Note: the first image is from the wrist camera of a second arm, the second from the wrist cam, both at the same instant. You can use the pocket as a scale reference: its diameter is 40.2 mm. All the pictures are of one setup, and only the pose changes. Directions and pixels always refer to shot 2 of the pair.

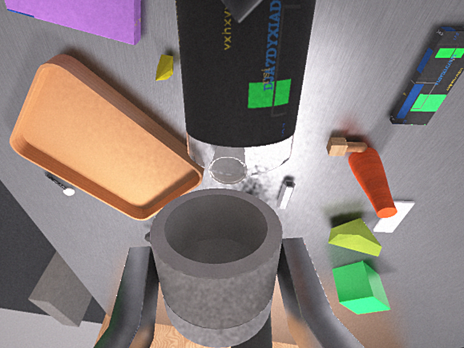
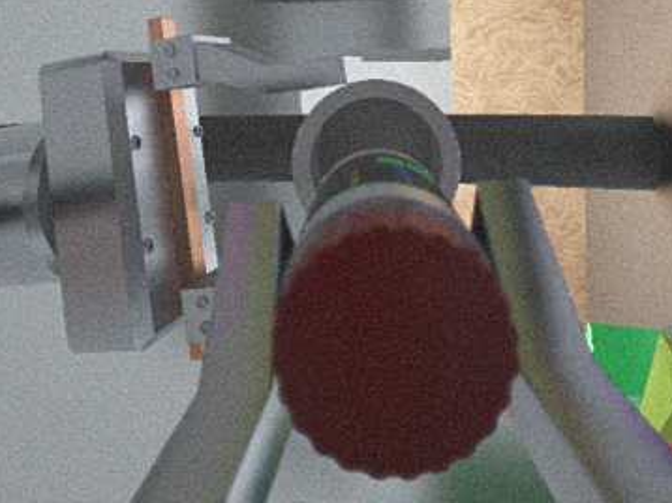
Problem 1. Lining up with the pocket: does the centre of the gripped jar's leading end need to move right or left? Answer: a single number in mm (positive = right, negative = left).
0.0

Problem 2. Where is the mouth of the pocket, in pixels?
(376, 163)

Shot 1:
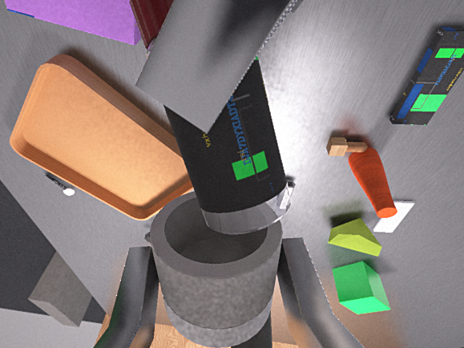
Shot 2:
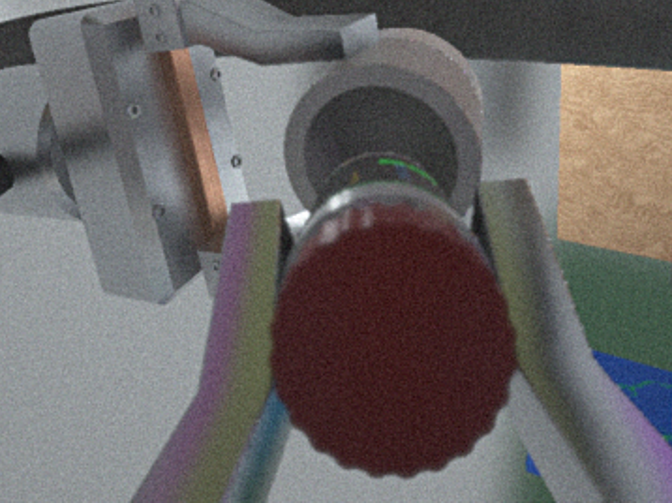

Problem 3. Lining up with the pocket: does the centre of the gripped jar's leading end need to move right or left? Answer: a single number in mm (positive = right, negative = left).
-5.2

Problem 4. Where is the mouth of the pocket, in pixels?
(378, 161)

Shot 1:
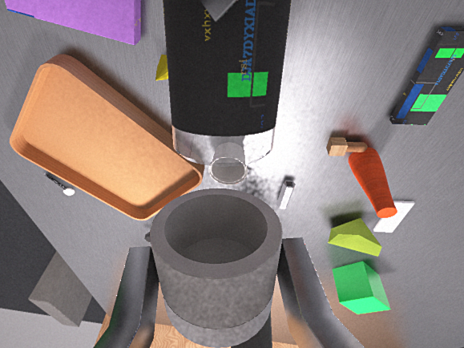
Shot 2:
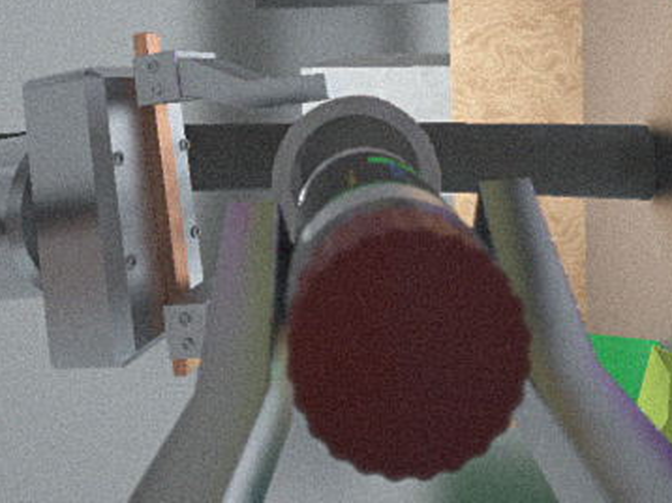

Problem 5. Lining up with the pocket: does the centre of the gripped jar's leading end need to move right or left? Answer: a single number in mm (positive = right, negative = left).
-2.6

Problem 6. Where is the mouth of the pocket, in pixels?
(356, 181)

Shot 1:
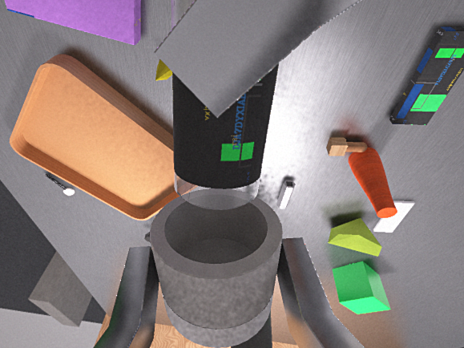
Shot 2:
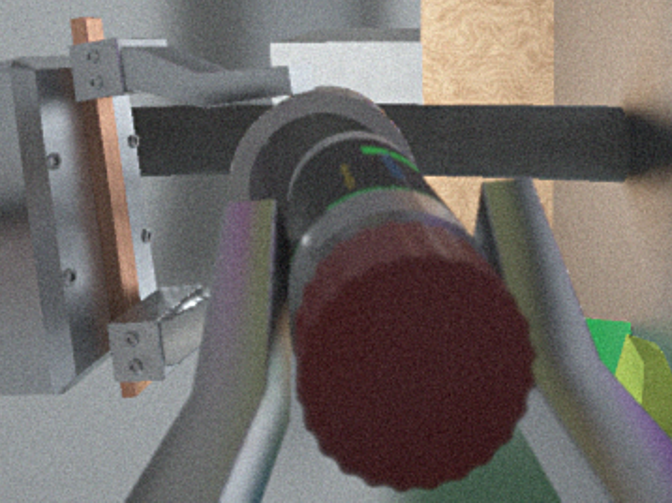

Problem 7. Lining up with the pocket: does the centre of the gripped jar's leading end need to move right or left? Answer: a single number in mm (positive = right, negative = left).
-7.8

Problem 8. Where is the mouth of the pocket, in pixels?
(323, 187)

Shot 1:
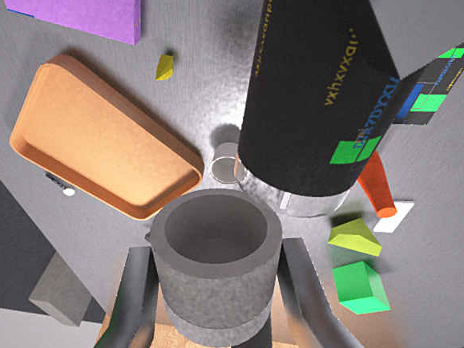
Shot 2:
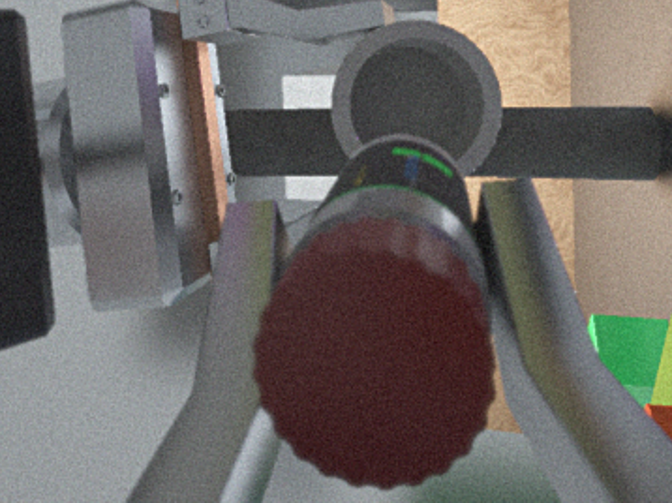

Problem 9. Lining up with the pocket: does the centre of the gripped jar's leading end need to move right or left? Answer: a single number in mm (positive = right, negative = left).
+7.1

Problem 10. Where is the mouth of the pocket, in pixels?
(417, 104)
